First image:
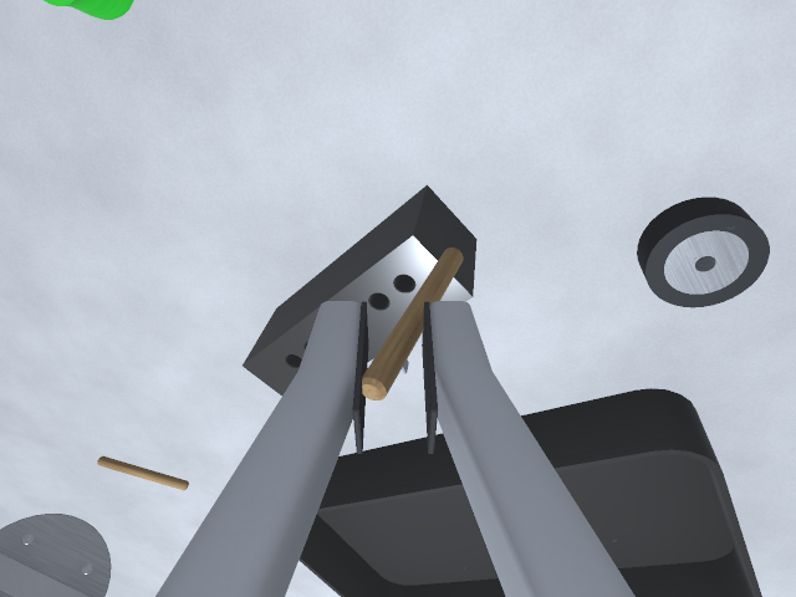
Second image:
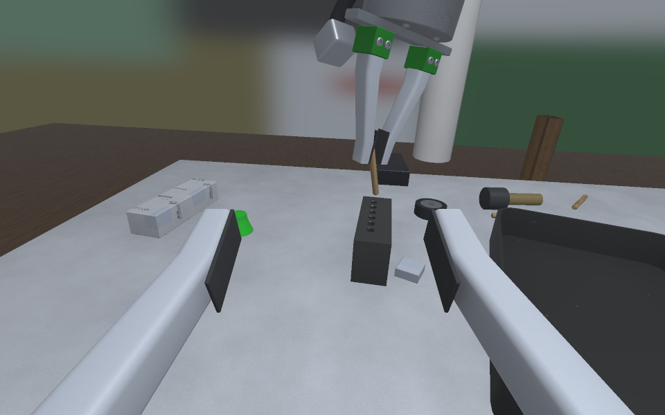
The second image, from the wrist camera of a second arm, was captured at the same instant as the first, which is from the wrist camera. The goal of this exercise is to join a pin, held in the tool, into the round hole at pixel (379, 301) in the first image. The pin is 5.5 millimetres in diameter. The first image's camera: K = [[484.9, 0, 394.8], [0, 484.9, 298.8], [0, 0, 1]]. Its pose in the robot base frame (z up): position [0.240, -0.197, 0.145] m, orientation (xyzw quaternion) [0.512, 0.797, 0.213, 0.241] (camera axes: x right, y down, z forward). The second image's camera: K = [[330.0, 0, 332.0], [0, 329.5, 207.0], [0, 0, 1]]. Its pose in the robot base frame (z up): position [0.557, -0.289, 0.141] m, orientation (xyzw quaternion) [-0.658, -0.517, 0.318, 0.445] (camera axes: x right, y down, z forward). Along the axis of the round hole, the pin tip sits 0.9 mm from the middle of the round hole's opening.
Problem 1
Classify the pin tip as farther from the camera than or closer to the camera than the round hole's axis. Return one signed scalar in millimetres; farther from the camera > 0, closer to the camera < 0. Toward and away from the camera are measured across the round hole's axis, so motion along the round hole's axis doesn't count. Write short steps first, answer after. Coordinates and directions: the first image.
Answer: The first image: tip at (453, 255), round hole at (379, 301)
The second image: tip at (375, 194), round hole at (373, 207)
Let g be the gap along the axis, d the offset away from the first image's camera, and s the offset to the right in the first image
s ≈ 17.2 mm
In the first image it looks -17.6 mm out along the axis: 0.62 g + 0.78 d - 0.08 s = -17.6
In the second image it looks 11.7 mm out along the axis: 0.92 g - 0.32 d + 0.23 s = 11.7
Solving: g = 0.9 mm, d = -21.5 mm
=> -21.5
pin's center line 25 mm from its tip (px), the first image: (423, 306)
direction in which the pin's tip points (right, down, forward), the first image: [0.37, -0.52, 0.77]
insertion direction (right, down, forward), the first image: [0.17, -0.59, 0.79]
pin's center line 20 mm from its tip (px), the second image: (373, 173)
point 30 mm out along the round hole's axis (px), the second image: (376, 172)
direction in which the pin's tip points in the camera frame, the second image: [0.15, 0.86, 0.48]
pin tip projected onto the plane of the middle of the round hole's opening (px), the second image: (375, 195)
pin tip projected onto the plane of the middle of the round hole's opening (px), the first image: (454, 253)
